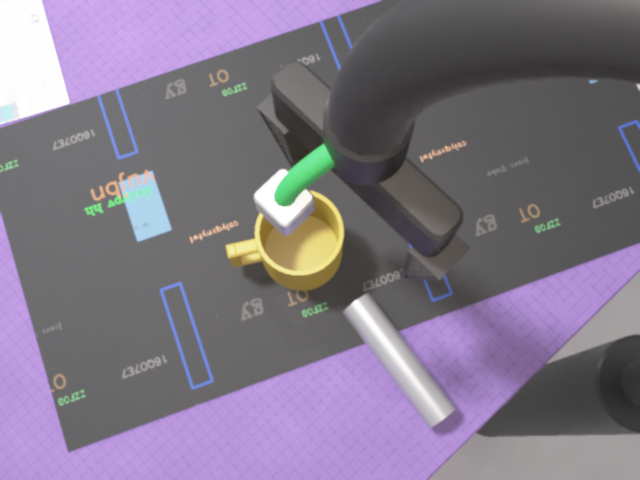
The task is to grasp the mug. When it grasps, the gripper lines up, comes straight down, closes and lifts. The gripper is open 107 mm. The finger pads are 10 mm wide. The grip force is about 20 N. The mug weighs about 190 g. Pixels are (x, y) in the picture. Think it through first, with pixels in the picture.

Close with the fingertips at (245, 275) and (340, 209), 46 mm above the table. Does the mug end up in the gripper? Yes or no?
Way in: clear.
The fingers overlap it by 31 mm from their tips.
Width at the pads: 77 mm
Once gripped, the pads press on it head-on.
Weight: about 190 g
Center of mass: (294, 244), 3 mm horizontally from the middle of where it's gripped
The pads can hold that.
Answer: Yes
